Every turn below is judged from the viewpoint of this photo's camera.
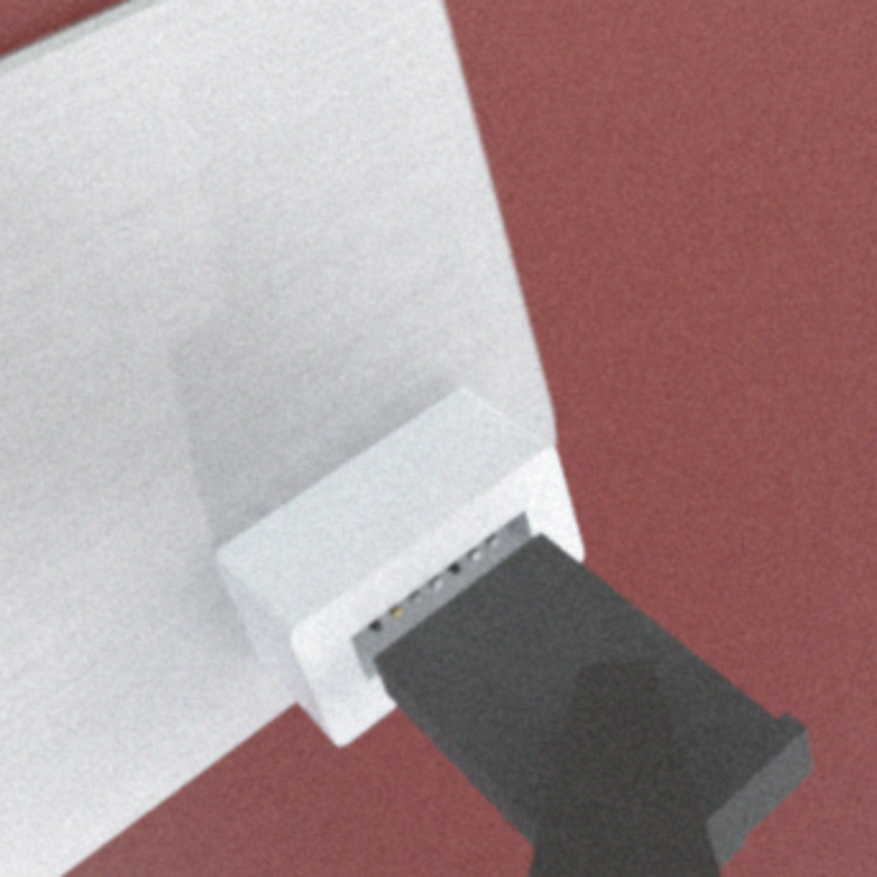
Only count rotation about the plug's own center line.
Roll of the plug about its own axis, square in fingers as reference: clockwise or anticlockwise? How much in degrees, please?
11.1° anticlockwise
